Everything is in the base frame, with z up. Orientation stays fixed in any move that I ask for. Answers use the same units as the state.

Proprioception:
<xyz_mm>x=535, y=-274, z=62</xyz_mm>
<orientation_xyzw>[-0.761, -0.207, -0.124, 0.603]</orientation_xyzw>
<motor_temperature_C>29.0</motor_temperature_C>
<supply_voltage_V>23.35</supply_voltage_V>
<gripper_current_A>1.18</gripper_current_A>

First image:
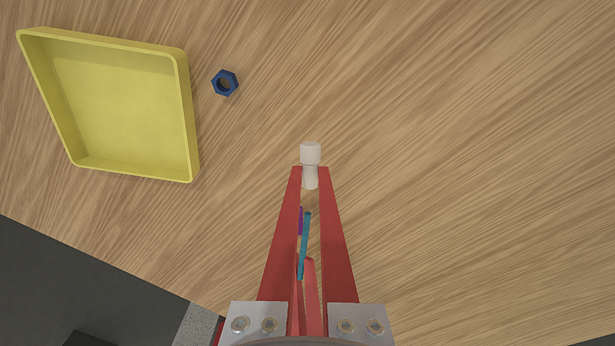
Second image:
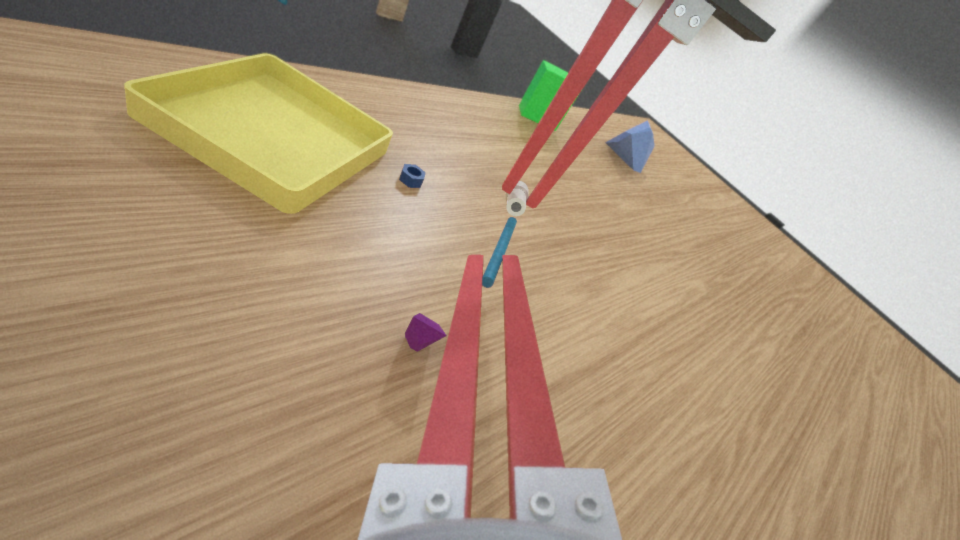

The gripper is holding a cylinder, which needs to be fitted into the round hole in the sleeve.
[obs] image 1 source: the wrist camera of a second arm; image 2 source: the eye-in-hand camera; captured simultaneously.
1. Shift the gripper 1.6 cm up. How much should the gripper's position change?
x=0, y=0, z=16
